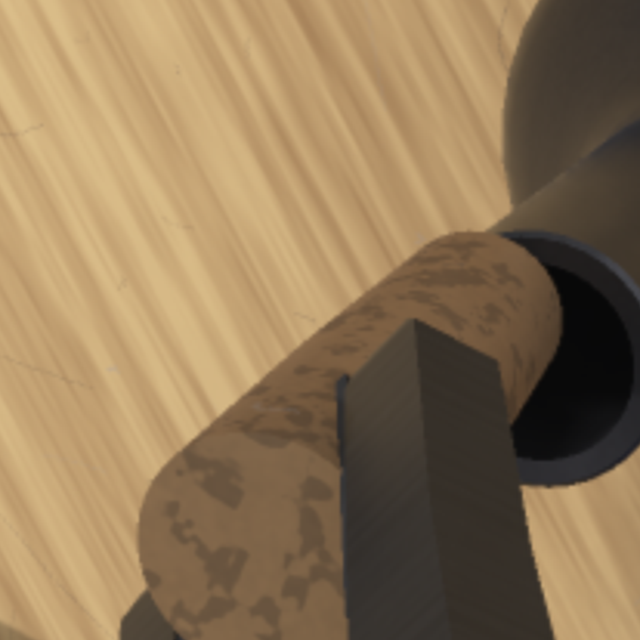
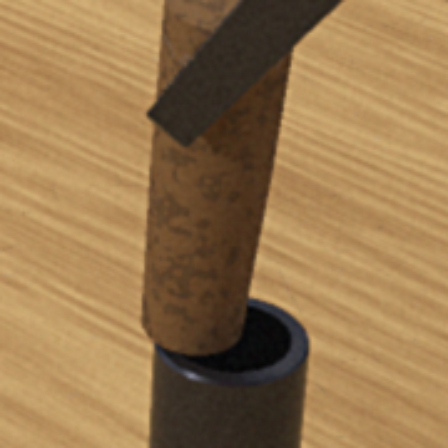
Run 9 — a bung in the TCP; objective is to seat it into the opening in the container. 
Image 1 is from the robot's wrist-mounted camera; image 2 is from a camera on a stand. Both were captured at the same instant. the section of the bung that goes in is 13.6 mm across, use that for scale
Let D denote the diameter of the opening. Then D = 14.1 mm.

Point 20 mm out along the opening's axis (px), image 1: [437, 452]
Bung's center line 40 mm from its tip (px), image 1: [277, 540]
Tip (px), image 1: [476, 314]
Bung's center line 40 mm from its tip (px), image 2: [229, 22]
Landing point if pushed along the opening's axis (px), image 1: [479, 312]
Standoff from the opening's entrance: 0.5 mm
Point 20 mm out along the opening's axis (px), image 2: [242, 190]
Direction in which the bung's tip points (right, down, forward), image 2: [-0.12, 0.82, 0.55]
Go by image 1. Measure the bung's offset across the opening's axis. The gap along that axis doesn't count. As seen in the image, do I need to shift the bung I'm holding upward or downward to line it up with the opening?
downward
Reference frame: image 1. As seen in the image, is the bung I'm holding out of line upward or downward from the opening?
upward
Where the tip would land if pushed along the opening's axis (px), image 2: [191, 327]
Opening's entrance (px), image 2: [232, 337]
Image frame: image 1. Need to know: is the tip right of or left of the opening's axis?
Left
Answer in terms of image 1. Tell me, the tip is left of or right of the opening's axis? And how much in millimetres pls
Left, 4.0 mm
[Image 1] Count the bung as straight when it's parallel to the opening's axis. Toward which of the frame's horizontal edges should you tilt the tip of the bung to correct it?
Toward the bottom edge
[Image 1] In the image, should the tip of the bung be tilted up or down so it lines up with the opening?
down
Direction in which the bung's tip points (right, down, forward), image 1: [0.36, -0.36, 0.86]
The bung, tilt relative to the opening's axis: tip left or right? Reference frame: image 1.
Left
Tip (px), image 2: [191, 323]
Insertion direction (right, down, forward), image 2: [-0.06, 0.84, 0.53]
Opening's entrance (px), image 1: [533, 362]
